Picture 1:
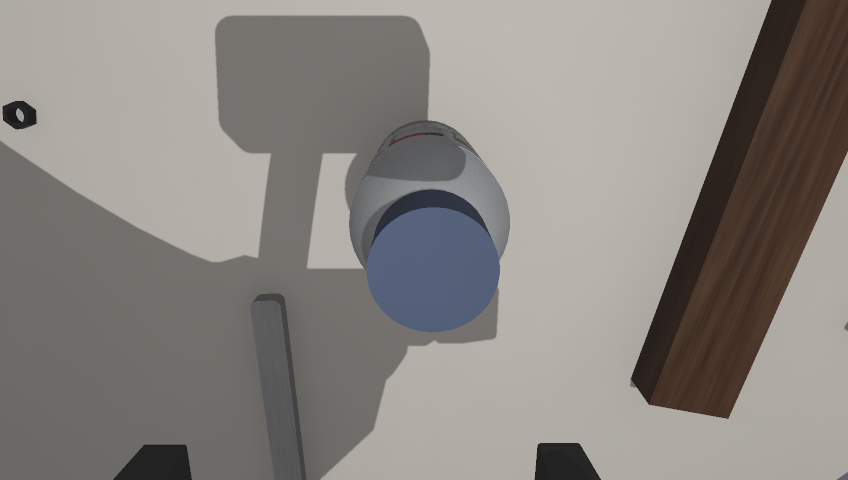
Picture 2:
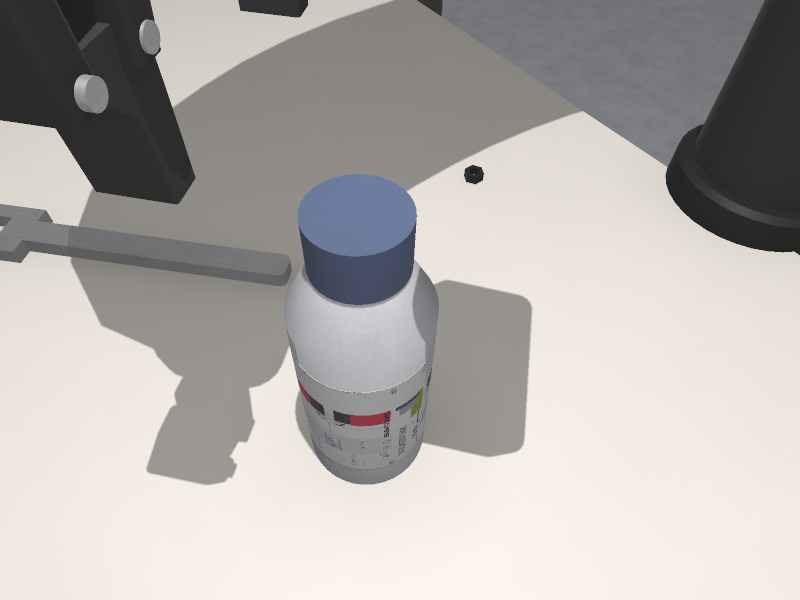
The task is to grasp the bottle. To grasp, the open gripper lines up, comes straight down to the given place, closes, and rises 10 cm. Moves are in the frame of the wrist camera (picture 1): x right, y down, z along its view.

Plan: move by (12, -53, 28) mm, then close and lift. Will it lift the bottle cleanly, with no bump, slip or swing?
Yes.

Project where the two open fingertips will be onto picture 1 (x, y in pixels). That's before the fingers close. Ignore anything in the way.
(292, 209) and (560, 209)
